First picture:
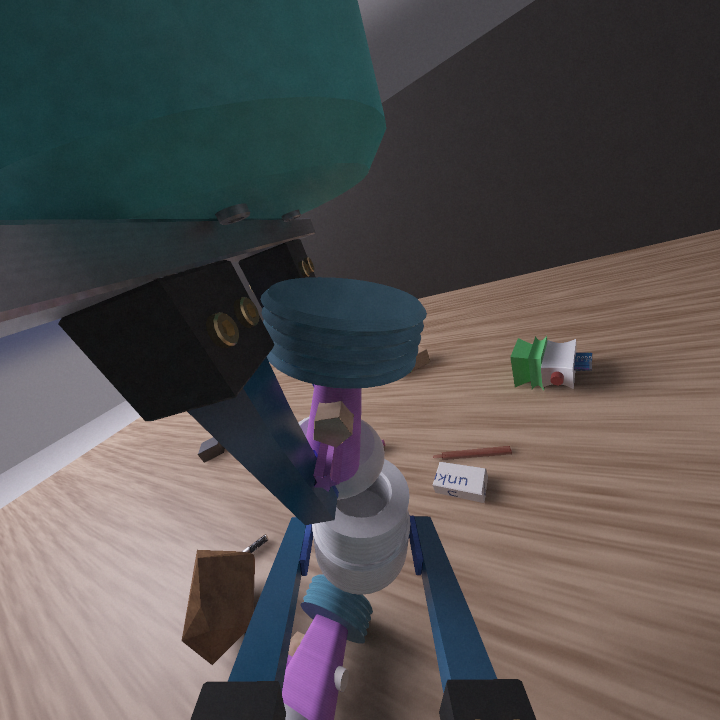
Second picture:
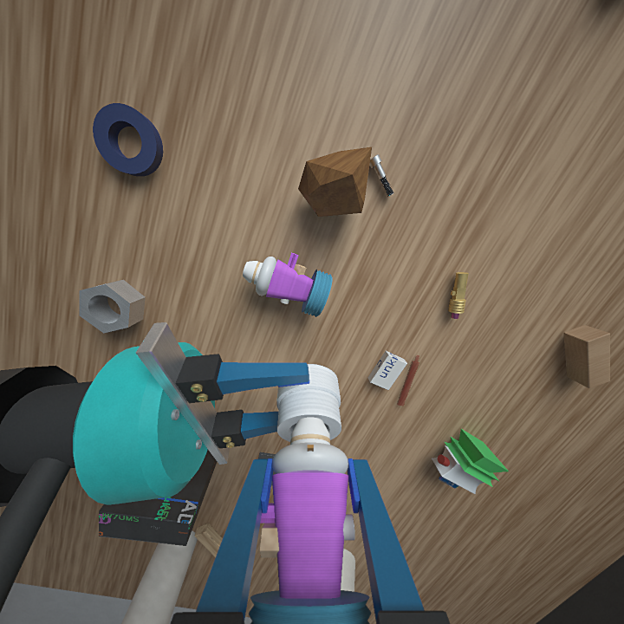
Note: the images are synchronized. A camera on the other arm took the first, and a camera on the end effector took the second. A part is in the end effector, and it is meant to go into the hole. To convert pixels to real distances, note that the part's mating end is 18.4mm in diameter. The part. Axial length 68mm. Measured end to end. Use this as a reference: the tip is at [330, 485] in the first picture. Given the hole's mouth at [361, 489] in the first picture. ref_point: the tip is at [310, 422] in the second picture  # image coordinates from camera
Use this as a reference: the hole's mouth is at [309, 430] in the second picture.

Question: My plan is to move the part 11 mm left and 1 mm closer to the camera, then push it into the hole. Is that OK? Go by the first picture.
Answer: No. That move goes the wrong way. Swing the part's tail end 6° left and 2° farther from the camera, pivoting on its tip. Move the part 11 mm right and 1 mm closer to the camera. Then push it straight in.
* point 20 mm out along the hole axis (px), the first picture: [361, 446]
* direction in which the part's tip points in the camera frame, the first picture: [-0.10, 0.88, 0.47]
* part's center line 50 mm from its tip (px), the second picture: [310, 574]
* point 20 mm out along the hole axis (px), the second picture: [310, 475]
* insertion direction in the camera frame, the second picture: [-0.03, -0.63, 0.78]
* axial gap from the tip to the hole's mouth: 1 mm
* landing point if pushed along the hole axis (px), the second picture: [310, 420]
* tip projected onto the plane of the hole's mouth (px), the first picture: [330, 487]
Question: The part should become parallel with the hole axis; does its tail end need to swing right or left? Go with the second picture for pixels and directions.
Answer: right
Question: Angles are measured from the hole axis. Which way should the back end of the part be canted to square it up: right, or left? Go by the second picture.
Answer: It should be canted right.
